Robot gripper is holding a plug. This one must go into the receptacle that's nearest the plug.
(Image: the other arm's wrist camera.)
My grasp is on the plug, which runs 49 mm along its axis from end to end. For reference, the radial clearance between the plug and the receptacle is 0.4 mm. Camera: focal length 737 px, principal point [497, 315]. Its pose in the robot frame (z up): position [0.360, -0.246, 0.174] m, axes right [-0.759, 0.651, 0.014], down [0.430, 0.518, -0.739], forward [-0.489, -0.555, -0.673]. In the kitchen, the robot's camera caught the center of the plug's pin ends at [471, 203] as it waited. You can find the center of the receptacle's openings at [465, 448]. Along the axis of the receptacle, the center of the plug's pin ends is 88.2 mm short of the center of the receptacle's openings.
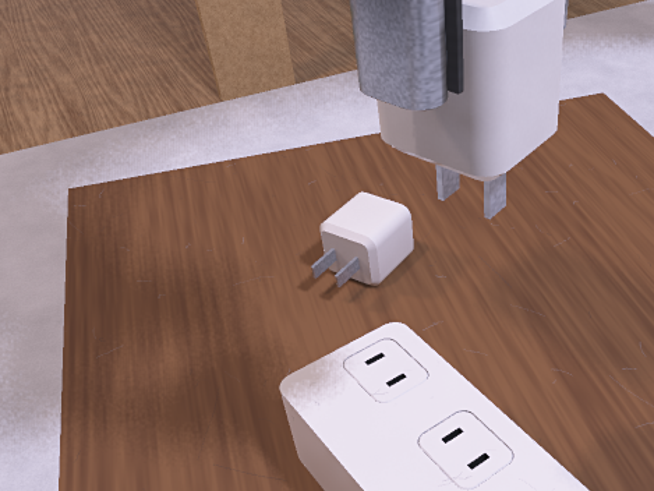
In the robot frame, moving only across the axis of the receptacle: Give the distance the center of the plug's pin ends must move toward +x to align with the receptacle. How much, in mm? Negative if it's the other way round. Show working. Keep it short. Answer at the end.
Move to the right ≈ -2.8 mm, along [-0.79, 0.62, 0.00]
Move further from the camera ≈ -0.4 mm, along [-0.62, -0.79, 0.00]
x: -2.8 × -0.79 + -0.4 × -0.62 = 2.5 mm
So: 2.5

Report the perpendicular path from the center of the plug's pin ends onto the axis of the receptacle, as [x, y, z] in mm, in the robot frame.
[2.4, -1.4, 0.0]

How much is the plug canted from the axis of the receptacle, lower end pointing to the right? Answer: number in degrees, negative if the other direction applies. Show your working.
Lower end at [471, 203]
30 mm back along its center line: [468, 76]
If it were straight, that would be at [470, 75]
The difference has a component of 1.9 px to the left
At about 5.08 px/mm, that's 1.9 / 5.08 = 0.4 mm
Its rear end leans asin(0.4 / 30) = 1° that way, so its lower end points to the right
So: 1

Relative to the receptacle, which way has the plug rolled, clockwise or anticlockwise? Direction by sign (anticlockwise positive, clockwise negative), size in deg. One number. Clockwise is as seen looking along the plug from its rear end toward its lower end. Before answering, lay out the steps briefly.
Across its lower end, its midline runs from [446, 193] to [497, 213]
Matched to the receptacle, that would run from [452, 190] to [492, 217]
So it's rolled about 16° anticlockwise
So: 16

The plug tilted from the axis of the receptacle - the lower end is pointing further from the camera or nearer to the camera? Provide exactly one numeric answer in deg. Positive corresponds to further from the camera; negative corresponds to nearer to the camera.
1

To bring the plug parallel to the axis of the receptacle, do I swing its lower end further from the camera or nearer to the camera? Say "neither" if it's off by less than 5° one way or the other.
neither

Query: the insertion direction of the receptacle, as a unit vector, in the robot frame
[0.00, 0.00, -1.00]

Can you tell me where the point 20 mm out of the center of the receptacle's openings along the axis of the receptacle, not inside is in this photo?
[464, 404]

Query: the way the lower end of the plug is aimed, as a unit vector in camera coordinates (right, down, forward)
[0.00, 0.73, 0.68]

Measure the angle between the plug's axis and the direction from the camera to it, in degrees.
56°

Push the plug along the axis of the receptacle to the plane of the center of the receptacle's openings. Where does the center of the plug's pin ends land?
[474, 446]

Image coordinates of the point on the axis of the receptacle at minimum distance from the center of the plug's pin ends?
[459, 204]
